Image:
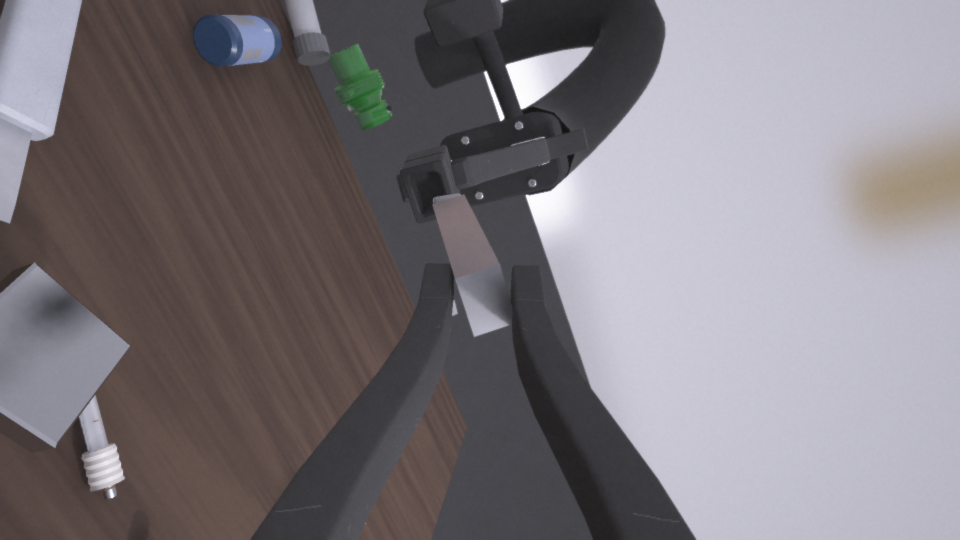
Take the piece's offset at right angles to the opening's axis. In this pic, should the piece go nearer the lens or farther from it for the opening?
Nearer
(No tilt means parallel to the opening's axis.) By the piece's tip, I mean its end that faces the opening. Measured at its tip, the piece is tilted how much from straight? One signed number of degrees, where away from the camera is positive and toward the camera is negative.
+4.8°
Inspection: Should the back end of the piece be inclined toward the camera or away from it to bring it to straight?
The back end should be inclined 4.8° away from the camera.
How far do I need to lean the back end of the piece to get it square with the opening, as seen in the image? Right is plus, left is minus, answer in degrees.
-9.7°
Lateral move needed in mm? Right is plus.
-9.6 mm
